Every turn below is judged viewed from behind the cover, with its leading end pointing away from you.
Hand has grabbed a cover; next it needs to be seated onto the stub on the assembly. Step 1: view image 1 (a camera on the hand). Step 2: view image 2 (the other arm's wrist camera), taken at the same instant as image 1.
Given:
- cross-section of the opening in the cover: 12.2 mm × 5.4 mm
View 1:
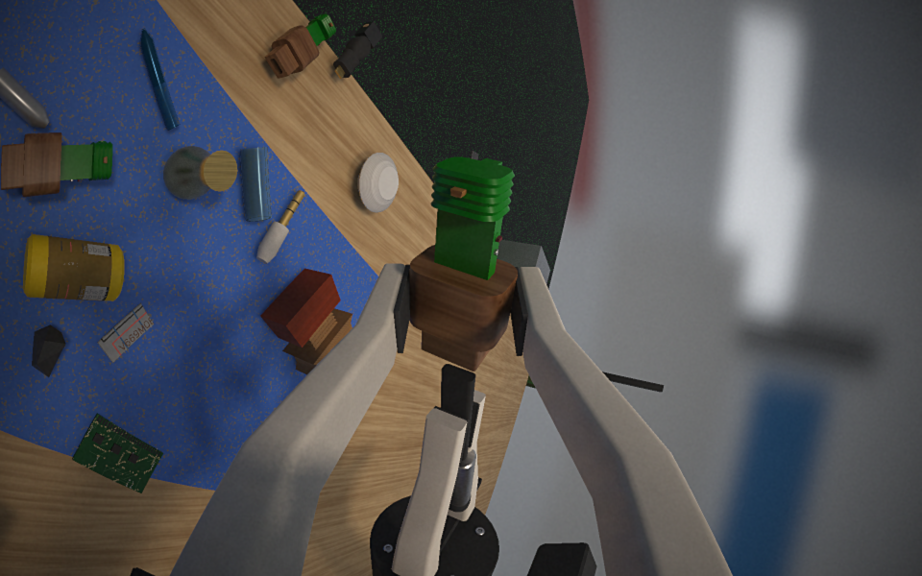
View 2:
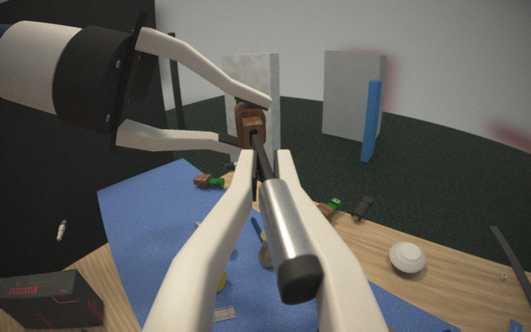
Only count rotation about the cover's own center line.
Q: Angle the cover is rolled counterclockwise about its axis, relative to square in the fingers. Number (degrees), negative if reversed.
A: -26
